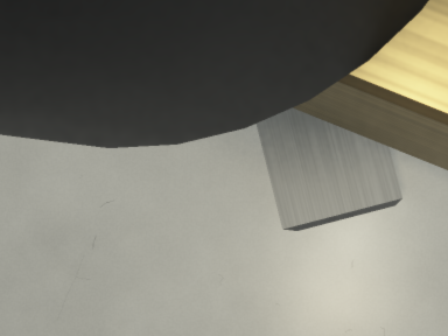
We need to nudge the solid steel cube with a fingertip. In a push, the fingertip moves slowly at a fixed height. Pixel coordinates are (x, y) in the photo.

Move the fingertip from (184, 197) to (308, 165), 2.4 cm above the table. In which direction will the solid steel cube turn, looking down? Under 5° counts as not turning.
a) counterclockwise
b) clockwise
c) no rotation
c
